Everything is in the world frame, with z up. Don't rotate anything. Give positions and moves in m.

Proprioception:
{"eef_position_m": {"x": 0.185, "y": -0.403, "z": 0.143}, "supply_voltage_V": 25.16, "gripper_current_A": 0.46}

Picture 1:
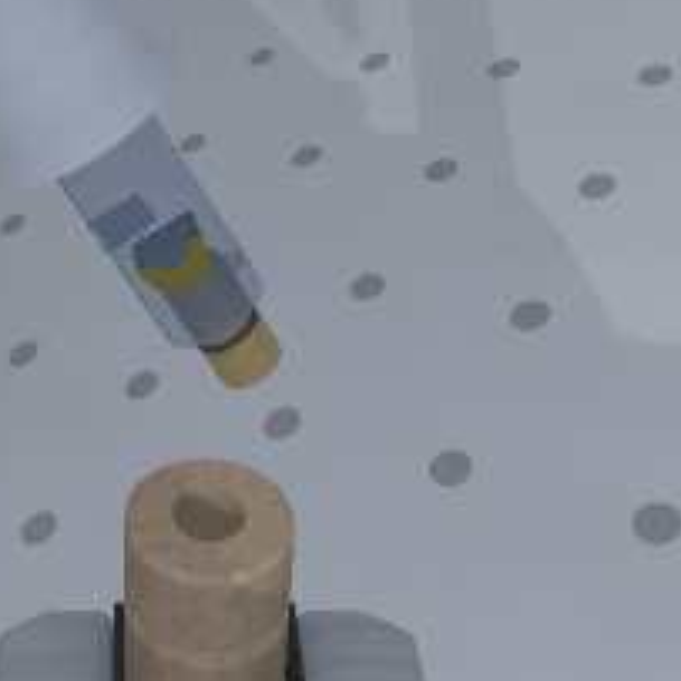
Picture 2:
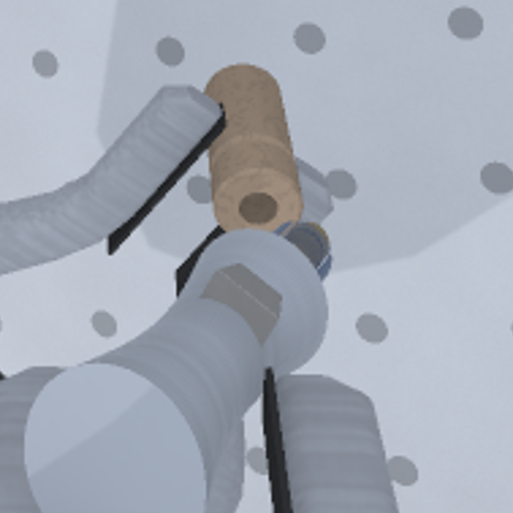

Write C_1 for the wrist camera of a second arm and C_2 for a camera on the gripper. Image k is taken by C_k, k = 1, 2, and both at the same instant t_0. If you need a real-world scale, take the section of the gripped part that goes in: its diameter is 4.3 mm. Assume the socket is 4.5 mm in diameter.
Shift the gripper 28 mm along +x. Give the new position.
{"x": 0.213, "y": -0.403, "z": 0.143}
